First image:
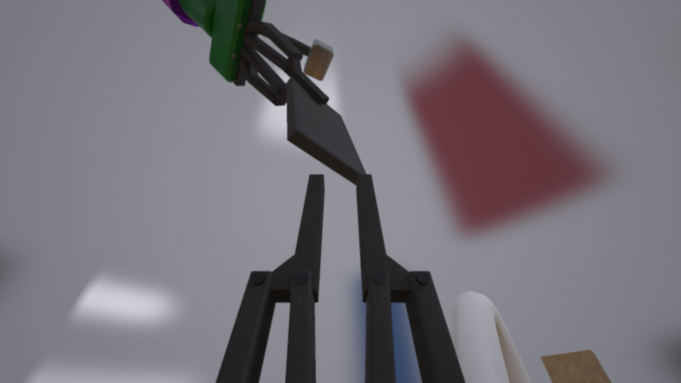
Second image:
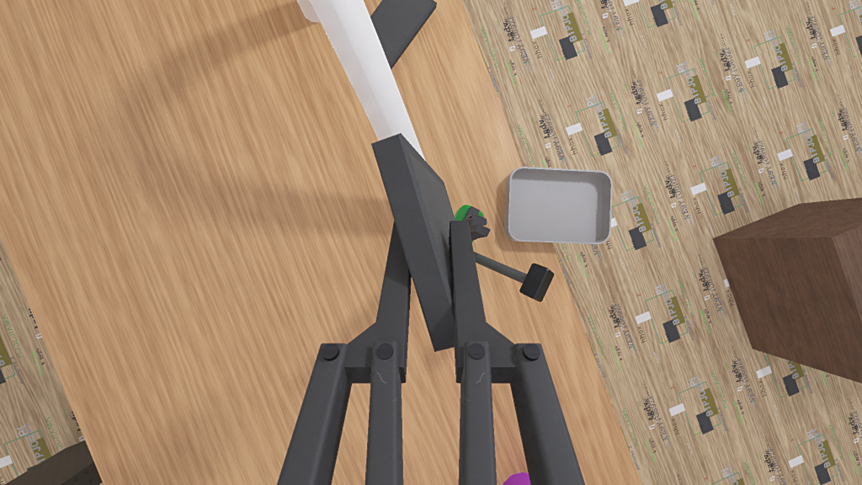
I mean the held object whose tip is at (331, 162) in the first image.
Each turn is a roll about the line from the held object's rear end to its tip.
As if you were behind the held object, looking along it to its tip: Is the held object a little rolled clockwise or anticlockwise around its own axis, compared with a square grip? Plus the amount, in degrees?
17.0° anticlockwise

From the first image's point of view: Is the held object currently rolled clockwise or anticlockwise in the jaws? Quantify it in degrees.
17.0° clockwise

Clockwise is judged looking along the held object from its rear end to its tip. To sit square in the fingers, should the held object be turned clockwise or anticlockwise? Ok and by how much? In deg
17.0° clockwise

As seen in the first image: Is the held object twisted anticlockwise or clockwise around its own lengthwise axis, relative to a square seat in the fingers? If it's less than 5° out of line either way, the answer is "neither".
clockwise
